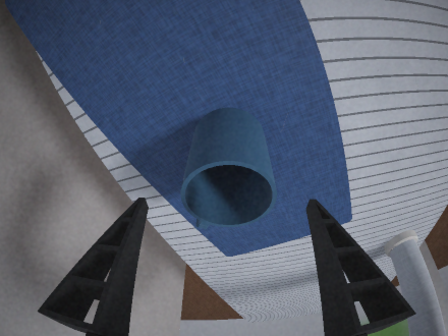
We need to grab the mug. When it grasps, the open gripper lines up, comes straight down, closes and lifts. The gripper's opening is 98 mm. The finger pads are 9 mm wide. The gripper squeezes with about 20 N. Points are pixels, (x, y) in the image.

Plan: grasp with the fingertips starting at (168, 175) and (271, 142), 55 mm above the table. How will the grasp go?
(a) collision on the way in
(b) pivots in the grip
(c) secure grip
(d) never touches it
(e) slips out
c
